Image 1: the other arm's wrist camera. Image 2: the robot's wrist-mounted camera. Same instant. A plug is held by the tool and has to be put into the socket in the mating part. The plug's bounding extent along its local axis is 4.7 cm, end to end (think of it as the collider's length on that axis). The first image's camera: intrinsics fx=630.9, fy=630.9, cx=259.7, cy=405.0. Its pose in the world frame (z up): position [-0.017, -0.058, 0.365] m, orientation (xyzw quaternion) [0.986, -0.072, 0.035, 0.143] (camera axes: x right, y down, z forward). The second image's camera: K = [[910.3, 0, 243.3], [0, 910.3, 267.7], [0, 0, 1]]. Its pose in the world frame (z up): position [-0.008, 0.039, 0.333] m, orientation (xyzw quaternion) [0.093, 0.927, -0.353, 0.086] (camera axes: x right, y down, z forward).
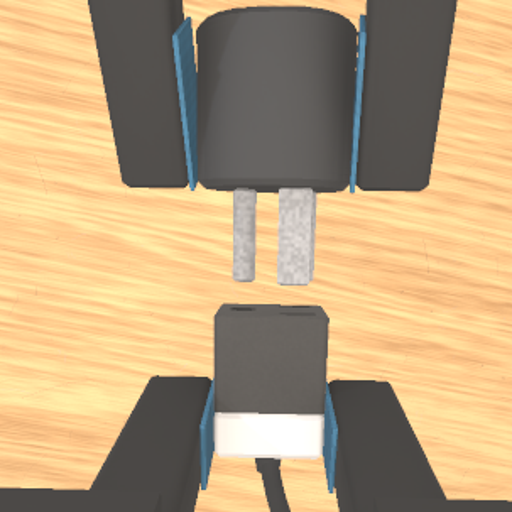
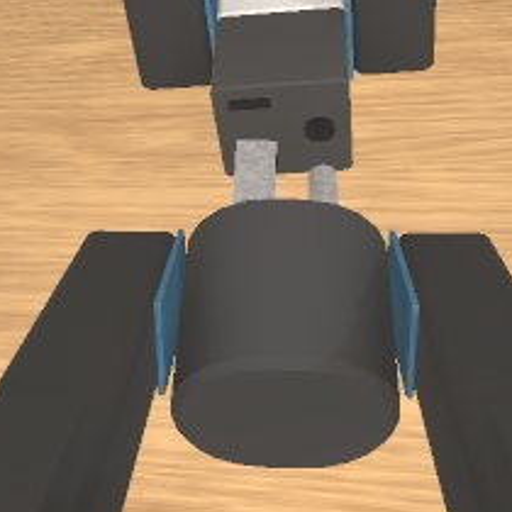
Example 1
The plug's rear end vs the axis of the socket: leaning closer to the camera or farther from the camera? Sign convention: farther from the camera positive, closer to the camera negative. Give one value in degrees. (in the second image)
0
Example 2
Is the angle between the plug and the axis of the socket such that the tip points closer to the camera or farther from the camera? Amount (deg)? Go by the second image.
0°
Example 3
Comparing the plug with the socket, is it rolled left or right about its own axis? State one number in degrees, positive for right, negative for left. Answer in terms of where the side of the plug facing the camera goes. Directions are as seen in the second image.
8
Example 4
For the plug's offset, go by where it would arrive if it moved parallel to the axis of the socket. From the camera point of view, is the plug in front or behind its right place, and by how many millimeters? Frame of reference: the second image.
Behind, 4.1 mm
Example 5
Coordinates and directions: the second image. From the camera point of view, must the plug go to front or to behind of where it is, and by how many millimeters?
To front, 4.1 mm
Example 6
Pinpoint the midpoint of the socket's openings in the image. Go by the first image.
(271, 309)
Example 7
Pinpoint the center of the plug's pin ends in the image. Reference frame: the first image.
(271, 282)
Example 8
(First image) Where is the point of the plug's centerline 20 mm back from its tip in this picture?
(273, 180)
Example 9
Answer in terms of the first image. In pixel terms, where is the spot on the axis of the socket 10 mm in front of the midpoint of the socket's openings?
(272, 259)
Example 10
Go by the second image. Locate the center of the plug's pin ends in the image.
(286, 172)
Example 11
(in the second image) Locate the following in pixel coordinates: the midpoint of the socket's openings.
(283, 131)
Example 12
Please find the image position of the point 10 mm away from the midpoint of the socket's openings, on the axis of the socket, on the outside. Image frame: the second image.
(283, 174)
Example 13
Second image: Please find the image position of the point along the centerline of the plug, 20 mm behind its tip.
(285, 264)
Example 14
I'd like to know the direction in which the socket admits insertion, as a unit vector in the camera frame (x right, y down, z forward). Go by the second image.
[0.04, -0.77, 0.64]
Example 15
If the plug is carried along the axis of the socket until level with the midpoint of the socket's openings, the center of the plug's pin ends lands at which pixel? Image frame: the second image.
(286, 150)
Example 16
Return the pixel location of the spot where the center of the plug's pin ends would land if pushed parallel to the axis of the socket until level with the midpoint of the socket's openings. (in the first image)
(270, 307)
